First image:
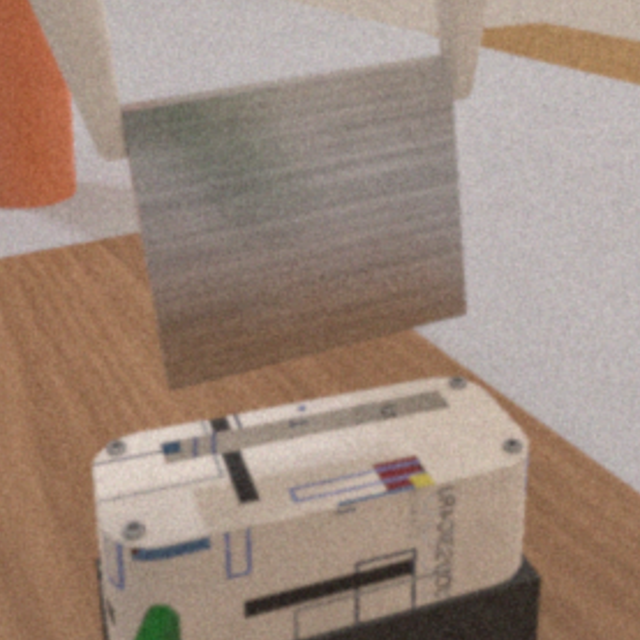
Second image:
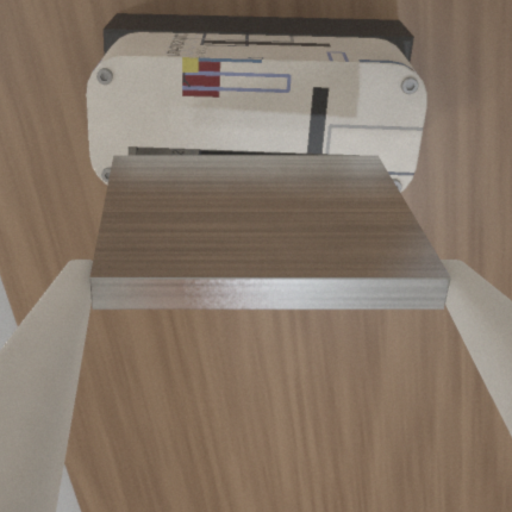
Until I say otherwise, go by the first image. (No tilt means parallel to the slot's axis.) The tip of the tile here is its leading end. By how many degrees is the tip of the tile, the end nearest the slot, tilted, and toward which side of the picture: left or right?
6° to the right
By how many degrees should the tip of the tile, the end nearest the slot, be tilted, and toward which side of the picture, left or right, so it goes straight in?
6° to the left
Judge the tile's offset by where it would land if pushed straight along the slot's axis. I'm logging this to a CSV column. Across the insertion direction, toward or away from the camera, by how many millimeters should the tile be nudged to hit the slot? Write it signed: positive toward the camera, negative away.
-8
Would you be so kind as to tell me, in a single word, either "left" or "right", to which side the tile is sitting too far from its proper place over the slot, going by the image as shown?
right
